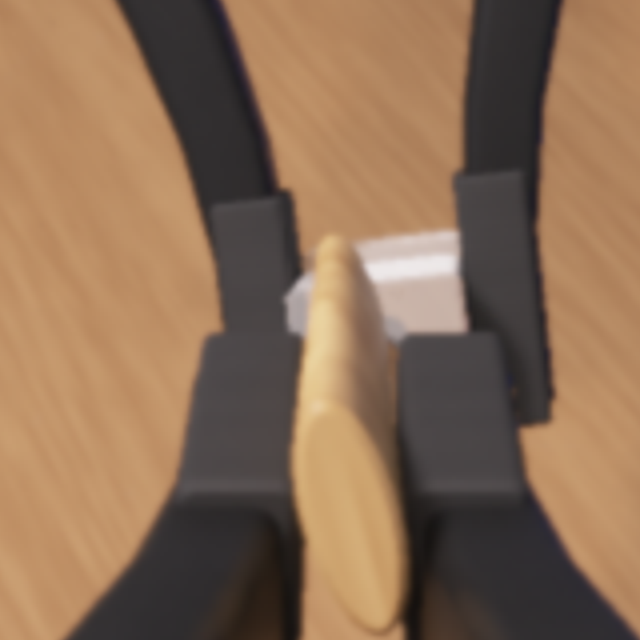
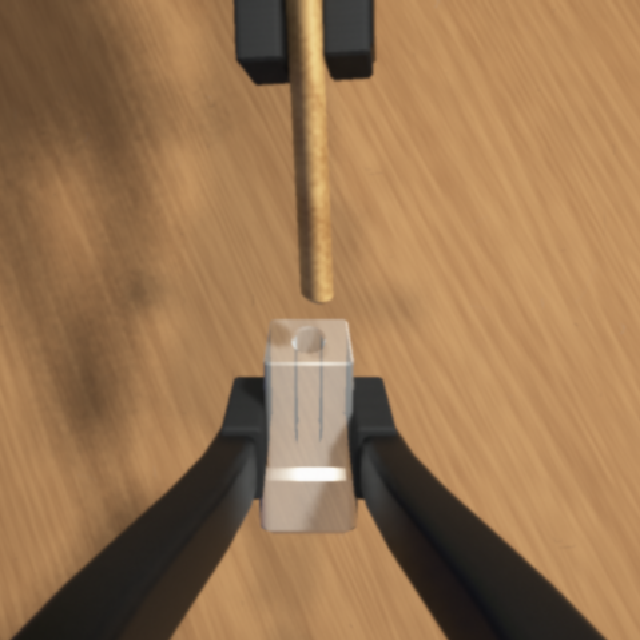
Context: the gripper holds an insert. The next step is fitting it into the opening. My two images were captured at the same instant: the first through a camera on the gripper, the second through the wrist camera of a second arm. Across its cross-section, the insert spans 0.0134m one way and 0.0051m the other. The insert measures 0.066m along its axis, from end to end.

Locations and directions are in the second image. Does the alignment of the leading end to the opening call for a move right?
no
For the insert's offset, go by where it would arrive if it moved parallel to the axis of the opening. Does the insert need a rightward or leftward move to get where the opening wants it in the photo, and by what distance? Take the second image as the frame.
Leftward, 1.4 mm
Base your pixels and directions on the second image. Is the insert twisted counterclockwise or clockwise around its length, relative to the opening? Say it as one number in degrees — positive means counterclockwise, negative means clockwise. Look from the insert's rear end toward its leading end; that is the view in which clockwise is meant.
8
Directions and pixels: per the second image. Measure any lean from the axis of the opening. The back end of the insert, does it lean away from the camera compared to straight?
Yes
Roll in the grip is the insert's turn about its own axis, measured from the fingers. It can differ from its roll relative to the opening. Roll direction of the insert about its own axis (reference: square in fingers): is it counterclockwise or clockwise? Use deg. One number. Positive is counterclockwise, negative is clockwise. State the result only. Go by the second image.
15
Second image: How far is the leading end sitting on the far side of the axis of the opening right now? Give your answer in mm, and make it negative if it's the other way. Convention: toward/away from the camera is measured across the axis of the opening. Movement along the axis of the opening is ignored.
-10.5
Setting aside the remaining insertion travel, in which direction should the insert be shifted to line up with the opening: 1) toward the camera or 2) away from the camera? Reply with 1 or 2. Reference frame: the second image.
2
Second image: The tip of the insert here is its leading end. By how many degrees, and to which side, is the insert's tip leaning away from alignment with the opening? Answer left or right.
3 degrees, right
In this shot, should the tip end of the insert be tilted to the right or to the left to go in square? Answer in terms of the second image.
It should be tilted to the left.
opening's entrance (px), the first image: [387, 413]
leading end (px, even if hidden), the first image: [351, 311]
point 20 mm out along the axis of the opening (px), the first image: [377, 450]
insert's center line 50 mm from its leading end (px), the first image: [351, 450]
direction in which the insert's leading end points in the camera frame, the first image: [0.00, -0.17, 0.99]
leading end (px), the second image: [316, 296]
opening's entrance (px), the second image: [308, 339]
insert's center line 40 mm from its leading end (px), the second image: [305, 36]
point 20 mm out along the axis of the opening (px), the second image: [308, 232]
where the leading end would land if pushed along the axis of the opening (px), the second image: [316, 359]
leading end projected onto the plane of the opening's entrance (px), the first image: [358, 298]
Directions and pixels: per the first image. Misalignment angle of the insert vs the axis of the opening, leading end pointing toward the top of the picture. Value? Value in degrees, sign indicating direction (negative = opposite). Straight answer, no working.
4
